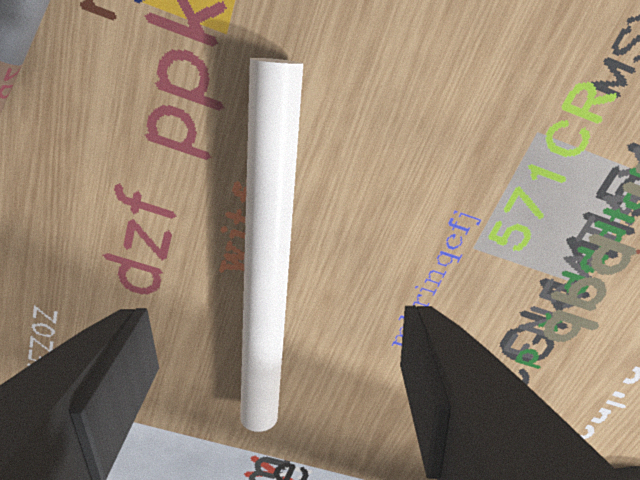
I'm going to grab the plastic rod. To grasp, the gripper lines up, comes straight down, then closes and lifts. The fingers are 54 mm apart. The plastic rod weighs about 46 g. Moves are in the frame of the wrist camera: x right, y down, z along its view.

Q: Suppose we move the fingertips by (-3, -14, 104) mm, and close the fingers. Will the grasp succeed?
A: Yes

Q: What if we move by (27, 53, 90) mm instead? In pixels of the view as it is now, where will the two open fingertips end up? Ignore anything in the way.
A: (296, 418) and (426, 417)

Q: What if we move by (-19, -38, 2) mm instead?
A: (74, 165) and (315, 162)

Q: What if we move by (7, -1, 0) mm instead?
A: (187, 332) and (435, 330)

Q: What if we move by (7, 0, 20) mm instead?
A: (209, 322) and (416, 320)

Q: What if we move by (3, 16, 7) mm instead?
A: (176, 401) and (407, 399)

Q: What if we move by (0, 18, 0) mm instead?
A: (154, 419) and (401, 417)

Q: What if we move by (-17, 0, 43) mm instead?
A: (150, 308) and (323, 307)
